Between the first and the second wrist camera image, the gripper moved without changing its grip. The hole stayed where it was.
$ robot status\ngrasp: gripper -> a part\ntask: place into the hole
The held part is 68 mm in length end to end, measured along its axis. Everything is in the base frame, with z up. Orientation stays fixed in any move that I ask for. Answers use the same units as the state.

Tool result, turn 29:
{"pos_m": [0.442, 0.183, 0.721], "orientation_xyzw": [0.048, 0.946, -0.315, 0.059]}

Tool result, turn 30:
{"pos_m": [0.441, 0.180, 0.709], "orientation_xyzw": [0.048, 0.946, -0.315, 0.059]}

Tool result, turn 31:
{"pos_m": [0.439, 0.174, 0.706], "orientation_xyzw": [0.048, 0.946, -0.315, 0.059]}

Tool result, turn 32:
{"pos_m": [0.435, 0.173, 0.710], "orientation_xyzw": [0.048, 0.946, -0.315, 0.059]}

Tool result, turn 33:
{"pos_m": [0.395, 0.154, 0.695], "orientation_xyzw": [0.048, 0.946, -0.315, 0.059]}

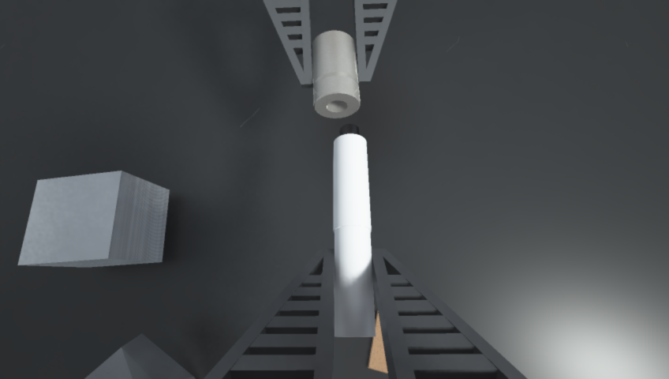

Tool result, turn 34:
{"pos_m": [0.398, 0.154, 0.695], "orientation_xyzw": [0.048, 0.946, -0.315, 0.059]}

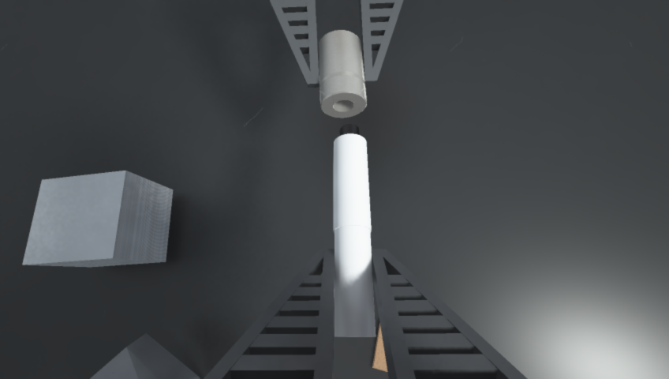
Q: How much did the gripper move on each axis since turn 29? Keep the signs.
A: [-0.044, -0.029, -0.026]

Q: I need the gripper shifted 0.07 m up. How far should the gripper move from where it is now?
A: [0.000, 0.000, 0.070]
